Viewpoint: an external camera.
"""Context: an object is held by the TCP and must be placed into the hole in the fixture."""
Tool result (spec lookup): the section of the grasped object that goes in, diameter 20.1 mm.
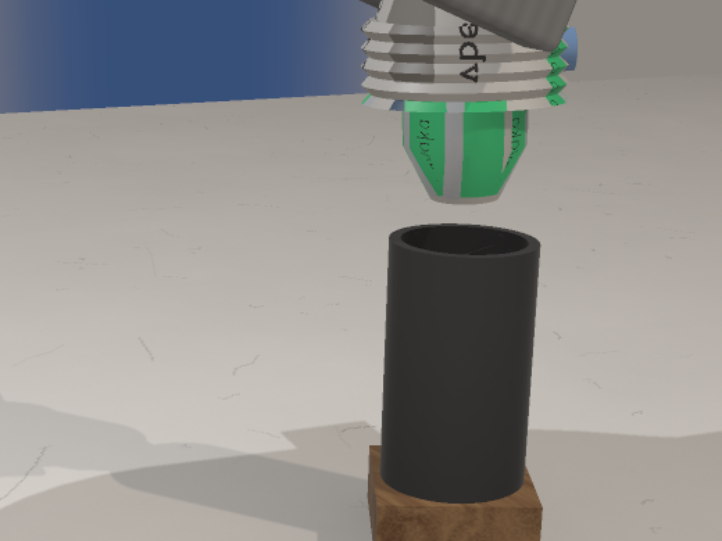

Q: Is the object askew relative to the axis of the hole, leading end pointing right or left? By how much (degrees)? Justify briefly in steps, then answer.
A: Leading end at (464, 197)
20 mm back along its center line: (465, 73)
If it were straight, that would be at (471, 73)
The difference has a component of 6.0 px left
At about 6.33 px/mm, that's 6.0 / 6.33 = 0.9 mm
Its back end leans asin(0.9 / 20) = 3° that way, so its leading end points right
Final answer: right, 3°

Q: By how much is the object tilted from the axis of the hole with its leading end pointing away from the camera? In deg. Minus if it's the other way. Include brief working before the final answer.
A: If it were straight, the object would be seen about 79° from end-on
It's seen about 78° from end-on
Its back end leans 79 - 78 = 1° closer to the camera, so its leading end points farther from the camera
Final answer: 1

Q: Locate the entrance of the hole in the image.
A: (464, 239)

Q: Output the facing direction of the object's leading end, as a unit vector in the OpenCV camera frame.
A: [0.01, 0.95, 0.30]

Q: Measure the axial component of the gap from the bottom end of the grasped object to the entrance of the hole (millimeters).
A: 7.1 mm

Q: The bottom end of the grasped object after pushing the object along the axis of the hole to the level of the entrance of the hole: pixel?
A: (462, 239)
